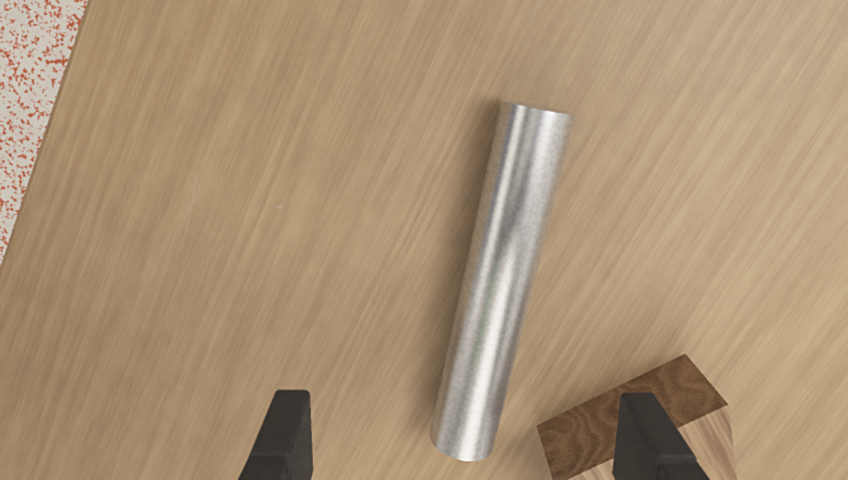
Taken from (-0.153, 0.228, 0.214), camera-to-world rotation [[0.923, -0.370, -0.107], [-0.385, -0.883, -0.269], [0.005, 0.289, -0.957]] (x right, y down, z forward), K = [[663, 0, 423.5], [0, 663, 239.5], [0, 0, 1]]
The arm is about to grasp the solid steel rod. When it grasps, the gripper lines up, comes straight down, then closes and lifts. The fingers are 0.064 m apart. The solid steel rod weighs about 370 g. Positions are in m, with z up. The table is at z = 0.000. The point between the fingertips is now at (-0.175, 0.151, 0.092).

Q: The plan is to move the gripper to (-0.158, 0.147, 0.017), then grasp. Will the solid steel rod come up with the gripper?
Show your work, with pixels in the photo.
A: Open fingertips: (403, 289) and (604, 291)
Their height above the table: 0.017 m
Way in: clear.
The fingers overlap it by 0.006 m from their tips.
They meet a corner or a slope.
That's too steep for friction to hold.
Answer: No

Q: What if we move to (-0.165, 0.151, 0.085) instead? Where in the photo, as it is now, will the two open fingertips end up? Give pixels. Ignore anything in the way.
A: (360, 396) and (651, 399)

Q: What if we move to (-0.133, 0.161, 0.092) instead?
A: (482, 321) and (801, 324)

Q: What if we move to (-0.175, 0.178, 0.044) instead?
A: (297, 251) and (535, 253)

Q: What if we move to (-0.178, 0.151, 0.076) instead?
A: (310, 398) and (583, 400)

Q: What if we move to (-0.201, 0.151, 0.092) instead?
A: (204, 474) and (501, 476)

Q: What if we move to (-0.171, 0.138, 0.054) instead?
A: (368, 383) and (605, 385)

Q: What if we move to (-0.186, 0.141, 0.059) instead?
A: (312, 407) and (555, 409)
